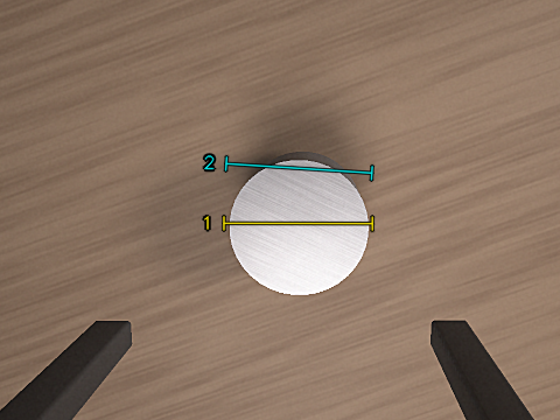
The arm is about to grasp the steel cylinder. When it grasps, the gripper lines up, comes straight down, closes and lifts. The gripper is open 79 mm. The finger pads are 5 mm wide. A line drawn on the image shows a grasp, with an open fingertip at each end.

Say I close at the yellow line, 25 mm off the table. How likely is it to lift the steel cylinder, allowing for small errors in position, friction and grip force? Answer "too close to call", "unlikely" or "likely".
likely
